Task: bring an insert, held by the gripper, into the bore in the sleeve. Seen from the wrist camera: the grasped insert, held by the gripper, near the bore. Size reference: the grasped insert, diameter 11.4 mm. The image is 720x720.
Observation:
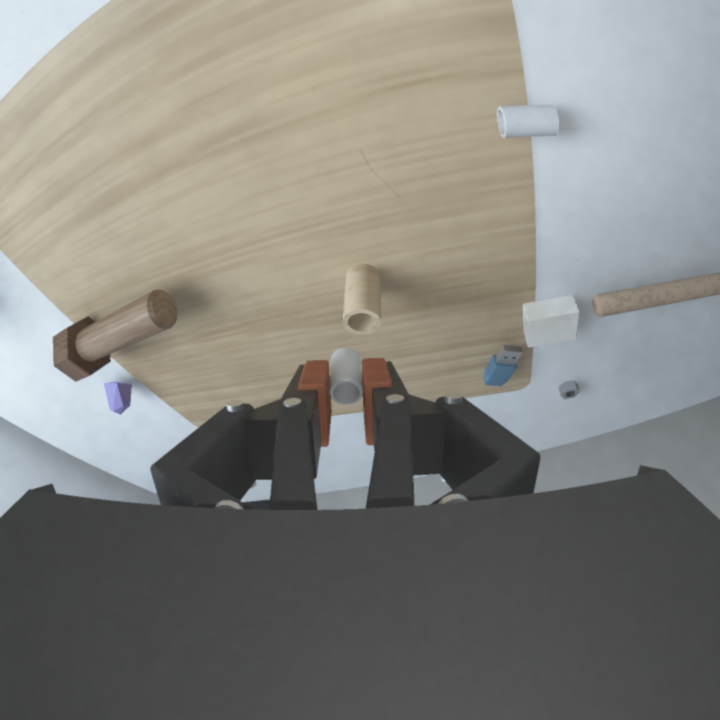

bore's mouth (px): (361, 322)
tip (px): (345, 359)
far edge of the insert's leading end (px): (345, 371)
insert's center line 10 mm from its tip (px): (346, 376)
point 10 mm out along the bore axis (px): (361, 341)
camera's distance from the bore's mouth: 17.0 cm
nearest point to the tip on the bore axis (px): (360, 364)
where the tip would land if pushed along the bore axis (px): (348, 317)
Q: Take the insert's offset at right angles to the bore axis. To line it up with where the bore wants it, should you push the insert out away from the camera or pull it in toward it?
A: Push out
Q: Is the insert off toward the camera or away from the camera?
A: toward the camera
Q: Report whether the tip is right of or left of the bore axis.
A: left
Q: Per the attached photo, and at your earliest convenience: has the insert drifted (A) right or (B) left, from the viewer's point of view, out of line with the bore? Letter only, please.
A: B
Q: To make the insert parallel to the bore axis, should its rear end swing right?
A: no
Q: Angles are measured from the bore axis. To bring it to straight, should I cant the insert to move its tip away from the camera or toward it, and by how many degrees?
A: Tip toward the camera, 17.7°
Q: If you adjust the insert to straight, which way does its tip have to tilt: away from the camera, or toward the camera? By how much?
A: Toward the camera, 17.7 degrees
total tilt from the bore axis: 17.9°
